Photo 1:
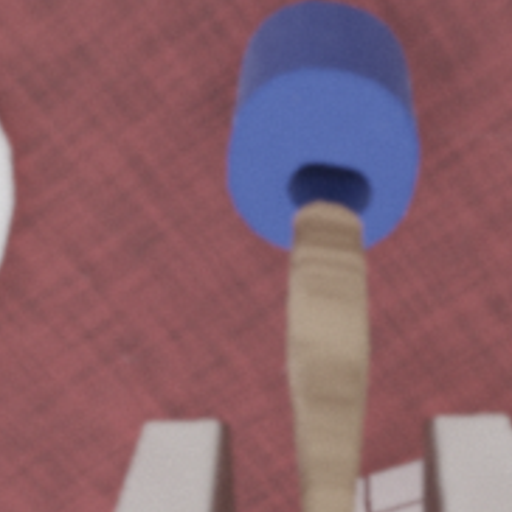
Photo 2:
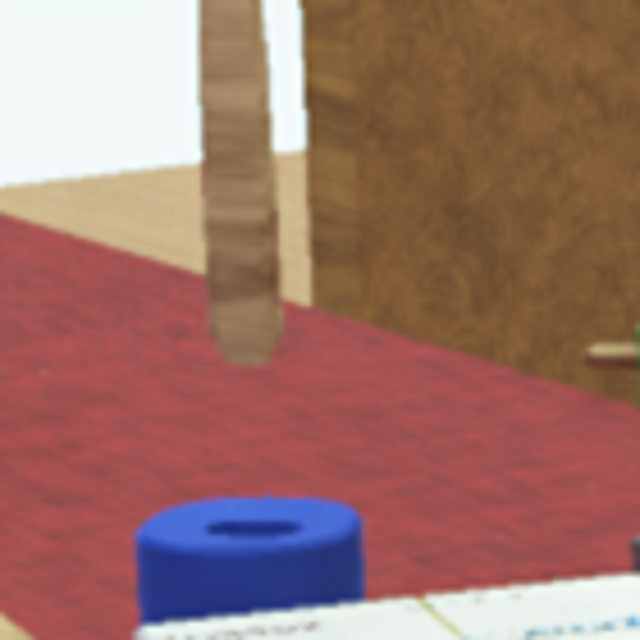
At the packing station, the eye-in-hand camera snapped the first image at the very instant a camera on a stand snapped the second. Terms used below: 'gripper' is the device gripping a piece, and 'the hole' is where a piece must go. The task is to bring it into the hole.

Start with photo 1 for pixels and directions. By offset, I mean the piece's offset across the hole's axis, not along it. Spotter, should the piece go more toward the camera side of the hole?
No
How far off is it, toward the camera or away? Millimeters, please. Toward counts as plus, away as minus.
+4.9 mm
